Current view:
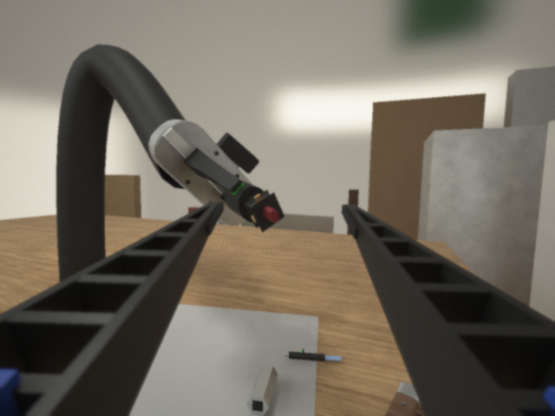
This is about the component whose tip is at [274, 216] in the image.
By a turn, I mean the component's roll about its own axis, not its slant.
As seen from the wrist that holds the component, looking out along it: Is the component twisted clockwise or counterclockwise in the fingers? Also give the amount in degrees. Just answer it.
16° counterclockwise
